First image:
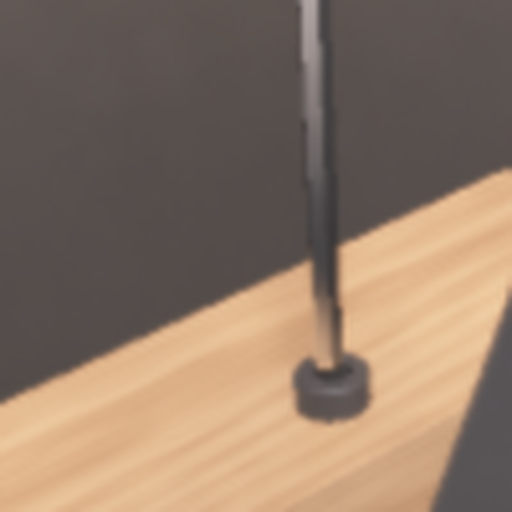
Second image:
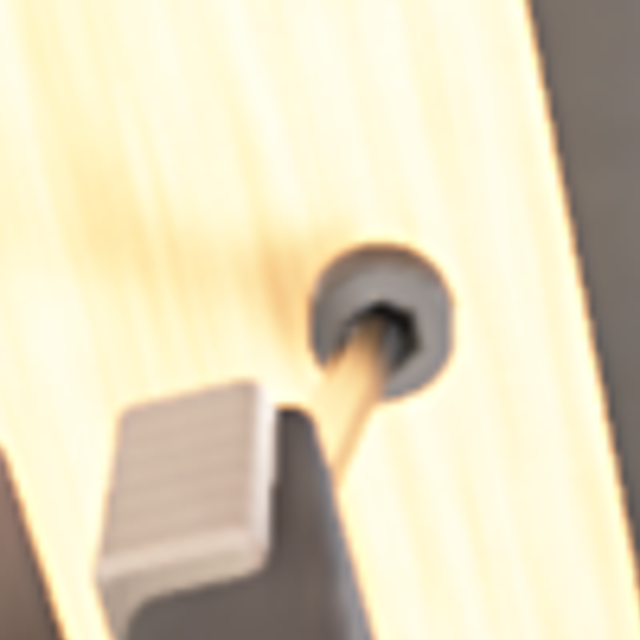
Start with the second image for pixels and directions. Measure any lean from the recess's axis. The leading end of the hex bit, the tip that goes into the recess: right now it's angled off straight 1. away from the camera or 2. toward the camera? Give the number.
1

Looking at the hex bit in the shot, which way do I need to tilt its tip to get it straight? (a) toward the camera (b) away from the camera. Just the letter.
a

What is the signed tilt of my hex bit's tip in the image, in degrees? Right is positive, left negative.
8°

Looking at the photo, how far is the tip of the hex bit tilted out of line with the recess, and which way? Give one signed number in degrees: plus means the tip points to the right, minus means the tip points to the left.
8°
